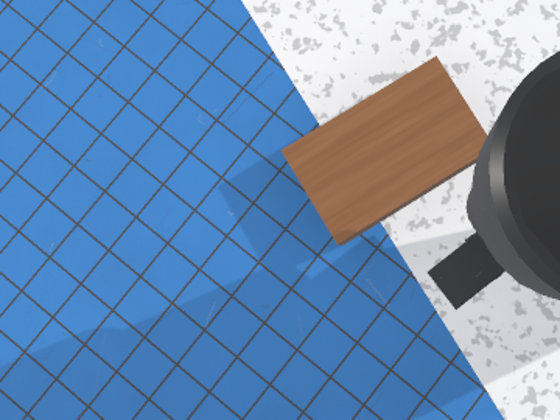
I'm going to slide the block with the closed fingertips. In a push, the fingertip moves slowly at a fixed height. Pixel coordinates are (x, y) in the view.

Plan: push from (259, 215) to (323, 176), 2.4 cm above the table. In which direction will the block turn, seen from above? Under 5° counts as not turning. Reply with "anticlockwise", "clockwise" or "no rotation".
no rotation
